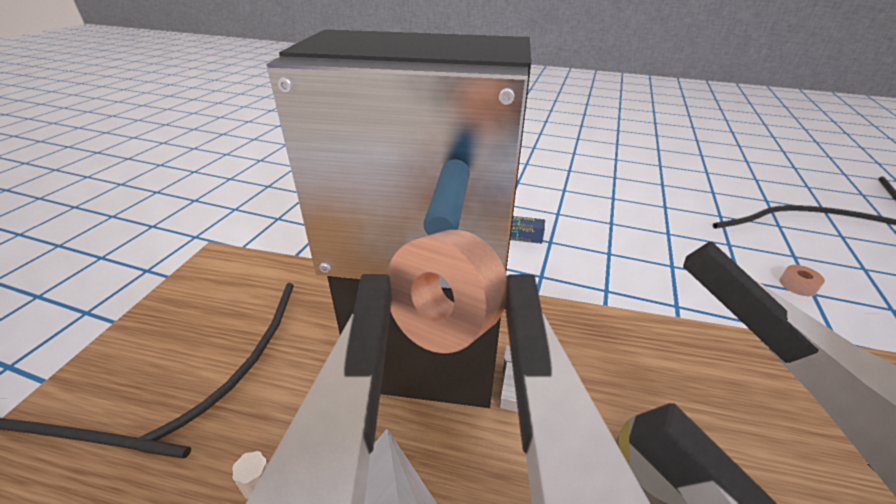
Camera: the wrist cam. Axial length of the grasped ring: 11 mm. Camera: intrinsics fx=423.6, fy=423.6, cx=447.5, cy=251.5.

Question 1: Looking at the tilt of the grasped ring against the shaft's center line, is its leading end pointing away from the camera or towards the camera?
away
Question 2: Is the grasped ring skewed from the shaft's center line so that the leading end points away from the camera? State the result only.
yes
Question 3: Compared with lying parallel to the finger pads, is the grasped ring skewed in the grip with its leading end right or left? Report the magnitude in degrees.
right, 31 degrees
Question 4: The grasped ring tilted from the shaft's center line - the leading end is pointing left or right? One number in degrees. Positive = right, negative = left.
+27
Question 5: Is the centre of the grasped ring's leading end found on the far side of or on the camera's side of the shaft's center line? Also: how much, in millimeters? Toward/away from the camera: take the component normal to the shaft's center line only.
camera's side, 1.8 mm
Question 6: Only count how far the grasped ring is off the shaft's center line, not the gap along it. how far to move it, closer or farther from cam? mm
farther, 1.8 mm
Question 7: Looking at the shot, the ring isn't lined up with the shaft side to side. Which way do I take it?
Left
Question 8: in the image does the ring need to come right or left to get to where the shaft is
left
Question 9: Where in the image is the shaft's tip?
x=440, y=228
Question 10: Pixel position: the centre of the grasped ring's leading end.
x=459, y=282
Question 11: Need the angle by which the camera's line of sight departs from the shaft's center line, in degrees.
35 degrees
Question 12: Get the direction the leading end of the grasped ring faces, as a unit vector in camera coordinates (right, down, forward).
[0.51, -0.20, 0.84]
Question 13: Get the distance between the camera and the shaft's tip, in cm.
11.3 cm
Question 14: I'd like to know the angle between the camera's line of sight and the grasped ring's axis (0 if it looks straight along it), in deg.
34 degrees
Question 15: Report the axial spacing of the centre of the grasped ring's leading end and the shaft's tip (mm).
21.5 mm
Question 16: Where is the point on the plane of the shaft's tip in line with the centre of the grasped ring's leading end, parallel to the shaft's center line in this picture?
x=468, y=229
